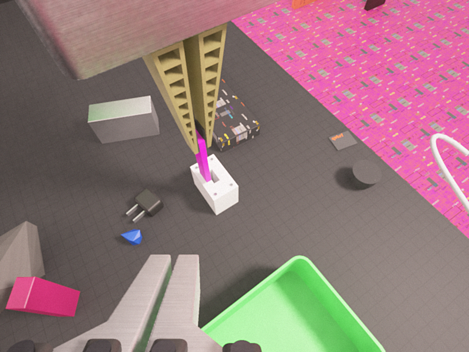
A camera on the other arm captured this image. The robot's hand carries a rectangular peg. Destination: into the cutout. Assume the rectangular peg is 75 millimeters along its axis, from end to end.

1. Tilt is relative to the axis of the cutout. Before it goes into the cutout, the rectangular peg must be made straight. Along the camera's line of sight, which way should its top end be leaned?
Away from the camera
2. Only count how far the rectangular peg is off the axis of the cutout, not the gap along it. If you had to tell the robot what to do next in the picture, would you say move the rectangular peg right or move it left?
I'd say move it right.
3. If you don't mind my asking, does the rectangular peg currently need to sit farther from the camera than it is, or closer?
farther
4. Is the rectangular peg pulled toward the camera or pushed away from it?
pulled
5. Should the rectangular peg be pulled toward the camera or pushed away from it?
pushed
